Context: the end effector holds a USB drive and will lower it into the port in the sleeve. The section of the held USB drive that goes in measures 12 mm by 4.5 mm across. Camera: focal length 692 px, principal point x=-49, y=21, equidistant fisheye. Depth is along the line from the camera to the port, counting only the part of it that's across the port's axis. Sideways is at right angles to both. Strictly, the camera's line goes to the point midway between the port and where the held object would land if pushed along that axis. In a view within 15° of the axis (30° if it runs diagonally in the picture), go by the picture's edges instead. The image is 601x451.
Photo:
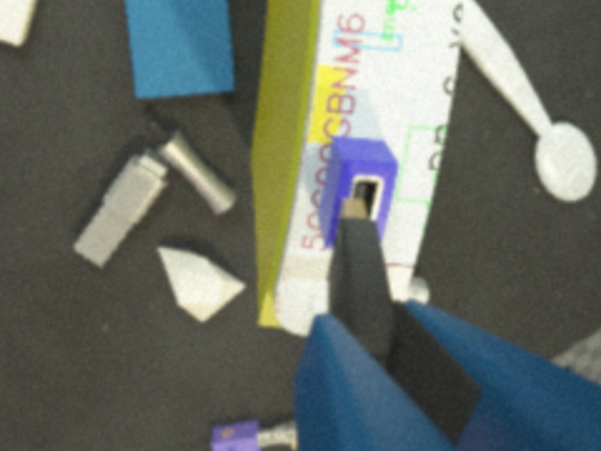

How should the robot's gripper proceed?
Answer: Swing the USB drive's back end 4° to the right and 2° further from the camera, pivoting on its tip. Shift the USB drive 4.1 mm to the right and 2.1 mm nearer to the camera. Then push it straight in.
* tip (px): x=347, y=224
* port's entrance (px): x=362, y=208
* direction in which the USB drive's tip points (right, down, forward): [0.45, -0.15, 0.88]
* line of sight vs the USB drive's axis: 25°
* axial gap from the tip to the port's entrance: 0.3 mm
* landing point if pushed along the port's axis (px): x=347, y=224
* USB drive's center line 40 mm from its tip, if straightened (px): x=380, y=331
